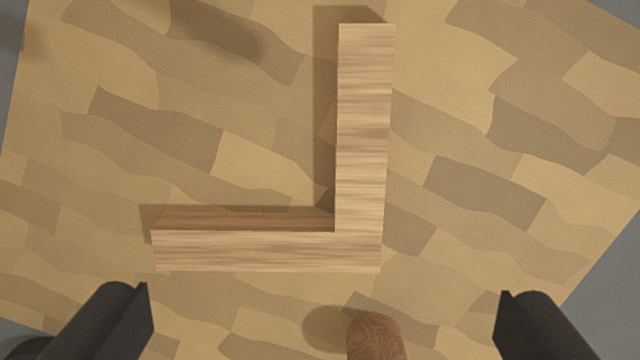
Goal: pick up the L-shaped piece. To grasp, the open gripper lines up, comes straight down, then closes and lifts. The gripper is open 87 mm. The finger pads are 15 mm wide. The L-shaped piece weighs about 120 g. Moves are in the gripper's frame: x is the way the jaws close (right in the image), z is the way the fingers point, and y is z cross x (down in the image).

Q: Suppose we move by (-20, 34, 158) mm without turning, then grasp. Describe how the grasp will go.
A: A finger hits the L-shaped piece on the way in.

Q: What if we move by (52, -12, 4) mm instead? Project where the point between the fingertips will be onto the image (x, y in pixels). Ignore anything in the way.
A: (531, 264)

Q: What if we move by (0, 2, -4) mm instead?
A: (322, 329)

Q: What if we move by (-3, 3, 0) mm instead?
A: (309, 319)

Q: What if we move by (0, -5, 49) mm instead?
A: (324, 209)
